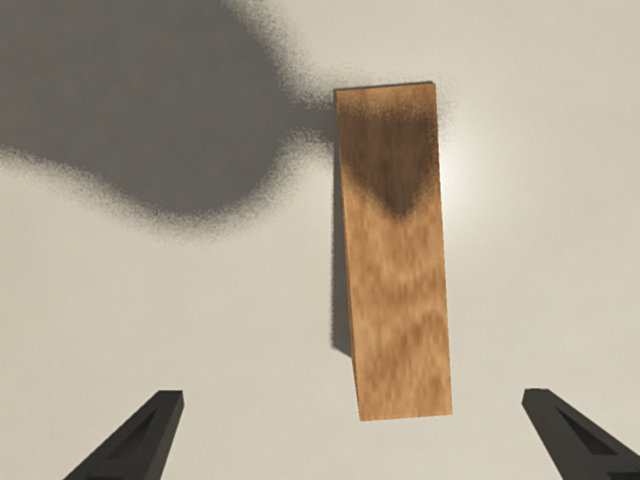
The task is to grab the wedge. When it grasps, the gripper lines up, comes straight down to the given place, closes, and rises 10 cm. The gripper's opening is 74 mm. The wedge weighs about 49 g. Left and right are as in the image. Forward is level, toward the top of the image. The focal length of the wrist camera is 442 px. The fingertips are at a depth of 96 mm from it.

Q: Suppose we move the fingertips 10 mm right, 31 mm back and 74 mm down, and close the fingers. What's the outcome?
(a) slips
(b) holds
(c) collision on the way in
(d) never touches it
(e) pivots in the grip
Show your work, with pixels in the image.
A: Open fingertips: [267, 326] and [453, 326]
Their height above the table: 14 mm
Way in: clear.
The fingers overlap it by 17 mm from their tips.
Width at the pads: 34 mm
Once gripped, the pads press on it head-on.
Weight: about 49 g
Center of mass: [393, 289], 16 mm horizontally from the middle of where it's gripped
The pads can hold that.
Answer: b

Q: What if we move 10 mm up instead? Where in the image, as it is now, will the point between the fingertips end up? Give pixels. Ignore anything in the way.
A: [357, 432]

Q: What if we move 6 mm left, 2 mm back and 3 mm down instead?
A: [324, 396]

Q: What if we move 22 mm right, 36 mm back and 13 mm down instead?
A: [426, 464]

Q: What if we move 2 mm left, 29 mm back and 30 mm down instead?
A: [337, 402]
